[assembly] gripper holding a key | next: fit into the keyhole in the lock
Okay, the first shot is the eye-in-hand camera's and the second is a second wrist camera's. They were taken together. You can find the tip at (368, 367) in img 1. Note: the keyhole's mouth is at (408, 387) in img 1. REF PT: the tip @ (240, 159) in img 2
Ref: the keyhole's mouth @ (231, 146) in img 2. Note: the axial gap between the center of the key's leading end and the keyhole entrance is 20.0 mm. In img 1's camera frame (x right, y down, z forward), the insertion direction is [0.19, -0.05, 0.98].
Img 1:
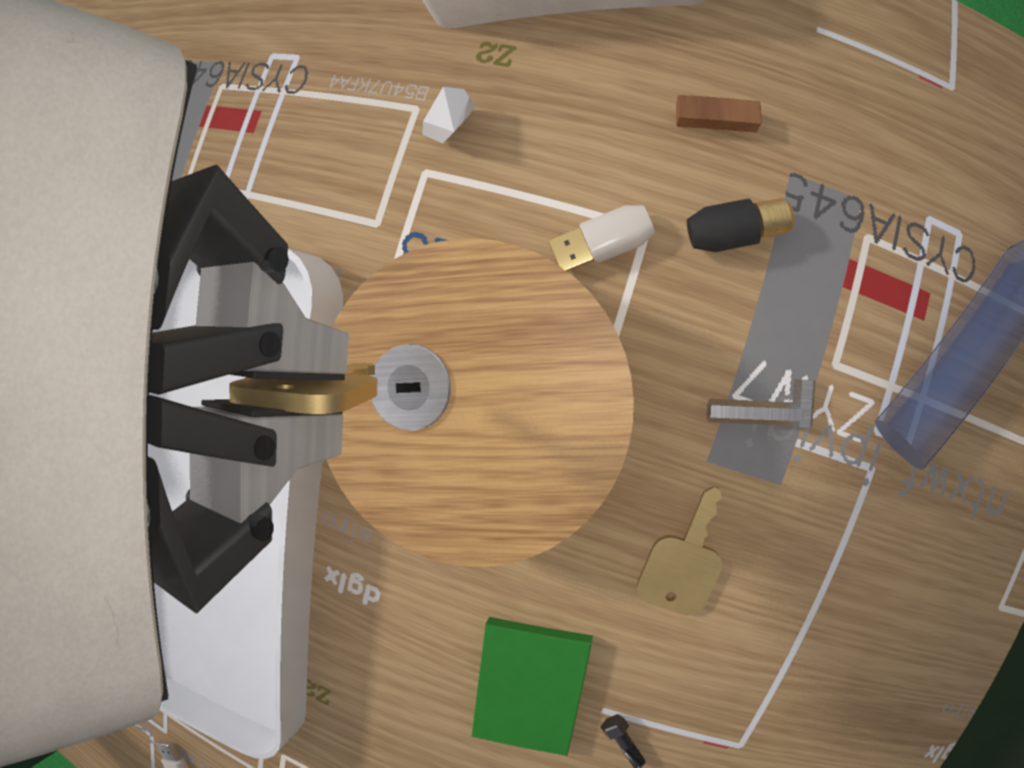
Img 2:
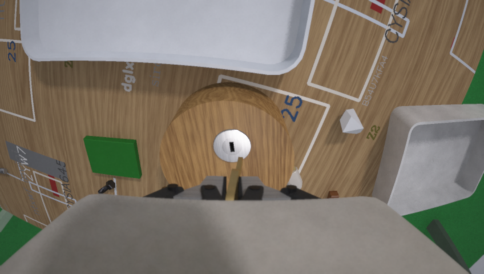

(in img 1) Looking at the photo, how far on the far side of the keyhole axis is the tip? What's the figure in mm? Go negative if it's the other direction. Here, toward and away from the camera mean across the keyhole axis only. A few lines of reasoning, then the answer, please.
Img 1: tip at (368, 367), keyhole at (408, 387)
Img 2: tip at (240, 159), keyhole at (231, 146)
Let g be the gap along the axis, d the offset away from img 1's camera, and s the offset downward in img 1
s ≈ -6.7 mm
In img 1 it looks 9.6 mm out along the axis: 0.36 g + 0.93 d + 0.05 s = 9.6
In img 2 it looks 6.8 mm out along the axis: 0.52 g - 0.83 d + 0.19 s = 6.8
Solving: g = 20.1 mm, d = 2.9 mm
Answer: 2.9
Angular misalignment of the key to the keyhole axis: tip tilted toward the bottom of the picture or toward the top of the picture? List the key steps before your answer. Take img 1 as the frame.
Tip at (368, 367)
30 mm back along its center line: (316, 385)
If it were straight, that would be at (311, 370)
The difference has a component of 14.8 px toward the bottom of the picture
At about 4.6 px/mm, that's 14.8 / 4.6 = 3.2 mm
Its back end leans asin(3.2 / 30) = 6° that way, so its tip points toward the top of the picture
Answer: Up
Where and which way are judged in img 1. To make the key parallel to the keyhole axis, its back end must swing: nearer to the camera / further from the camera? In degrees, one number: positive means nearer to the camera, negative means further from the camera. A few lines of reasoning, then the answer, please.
If it were straight, the key would be seen about 25° from end-on
It's seen about 24° from end-on
Its back end leans 25 - 24 = 1° nearer to the camera, so its tip points further from the camera
Answer: -1
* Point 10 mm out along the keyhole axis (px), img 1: (395, 389)
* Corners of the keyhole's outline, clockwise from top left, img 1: (395, 383), (420, 381), (421, 392), (396, 393)
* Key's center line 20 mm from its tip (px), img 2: (236, 181)
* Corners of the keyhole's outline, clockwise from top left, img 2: (229, 141), (233, 141), (234, 151), (230, 152)
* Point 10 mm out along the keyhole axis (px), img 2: (231, 155)
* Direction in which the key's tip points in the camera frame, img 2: [0.10, -0.53, 0.85]
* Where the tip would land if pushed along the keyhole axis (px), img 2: (241, 142)
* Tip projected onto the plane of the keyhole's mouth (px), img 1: (397, 366)
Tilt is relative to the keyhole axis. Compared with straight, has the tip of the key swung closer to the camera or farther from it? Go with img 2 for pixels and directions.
closer
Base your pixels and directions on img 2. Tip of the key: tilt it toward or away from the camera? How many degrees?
Away, 3°
